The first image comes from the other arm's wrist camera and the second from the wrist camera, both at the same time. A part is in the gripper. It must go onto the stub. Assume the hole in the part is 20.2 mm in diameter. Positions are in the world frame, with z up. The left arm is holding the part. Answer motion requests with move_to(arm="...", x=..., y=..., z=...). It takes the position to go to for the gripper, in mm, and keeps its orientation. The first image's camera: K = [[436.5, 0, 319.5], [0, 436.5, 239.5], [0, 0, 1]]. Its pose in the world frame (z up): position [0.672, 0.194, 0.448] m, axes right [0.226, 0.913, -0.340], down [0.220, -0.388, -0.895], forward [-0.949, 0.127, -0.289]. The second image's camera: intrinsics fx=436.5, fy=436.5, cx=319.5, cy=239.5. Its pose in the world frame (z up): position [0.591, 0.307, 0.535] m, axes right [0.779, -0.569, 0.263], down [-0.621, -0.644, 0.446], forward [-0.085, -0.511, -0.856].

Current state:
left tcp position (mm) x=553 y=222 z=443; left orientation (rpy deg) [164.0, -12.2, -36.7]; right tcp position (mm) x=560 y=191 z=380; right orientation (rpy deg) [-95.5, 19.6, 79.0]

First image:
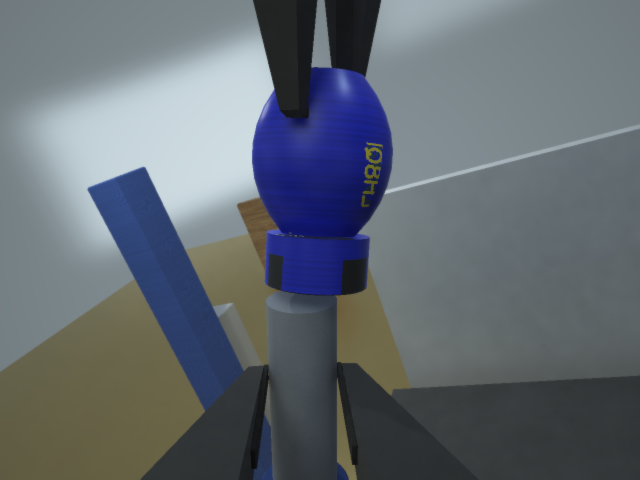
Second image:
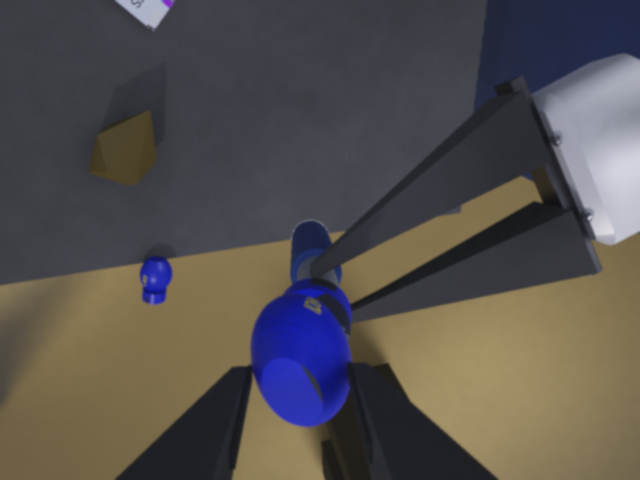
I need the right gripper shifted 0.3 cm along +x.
move_to(arm="right", x=563, y=191, z=380)
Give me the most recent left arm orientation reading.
[164.0, -12.2, -36.7]
